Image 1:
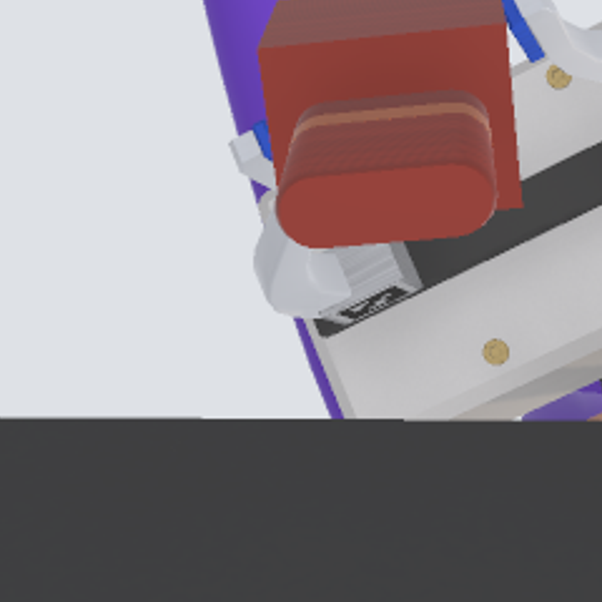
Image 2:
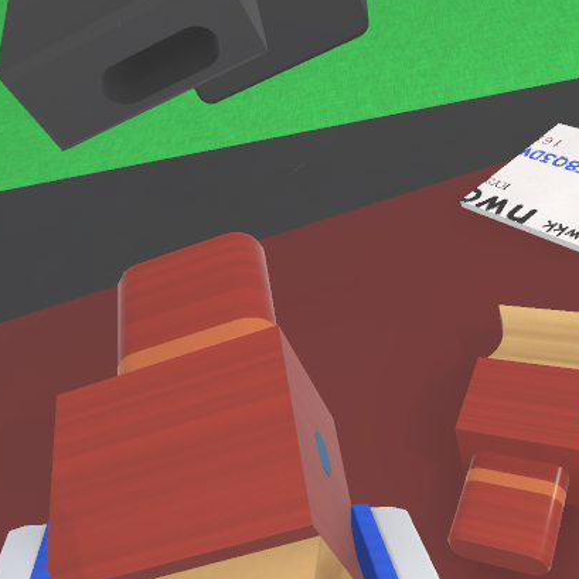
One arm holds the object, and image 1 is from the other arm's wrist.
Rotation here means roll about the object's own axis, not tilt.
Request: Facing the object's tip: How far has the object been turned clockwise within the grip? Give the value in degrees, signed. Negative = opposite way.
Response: 22

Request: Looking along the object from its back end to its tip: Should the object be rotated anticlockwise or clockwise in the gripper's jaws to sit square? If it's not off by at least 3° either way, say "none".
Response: clockwise

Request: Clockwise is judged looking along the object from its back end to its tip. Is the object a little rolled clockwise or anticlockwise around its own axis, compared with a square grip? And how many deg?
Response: anticlockwise, 22°
